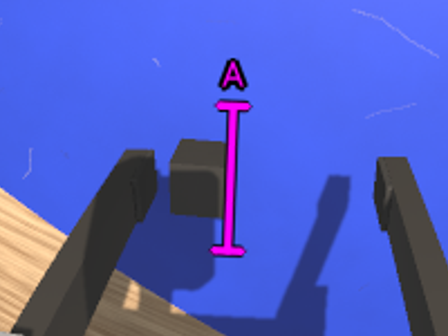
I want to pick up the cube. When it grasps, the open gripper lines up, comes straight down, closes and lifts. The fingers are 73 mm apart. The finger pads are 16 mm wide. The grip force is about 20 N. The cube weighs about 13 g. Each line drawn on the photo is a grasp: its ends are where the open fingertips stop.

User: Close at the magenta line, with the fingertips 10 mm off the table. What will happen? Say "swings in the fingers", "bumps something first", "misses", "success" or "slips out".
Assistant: success
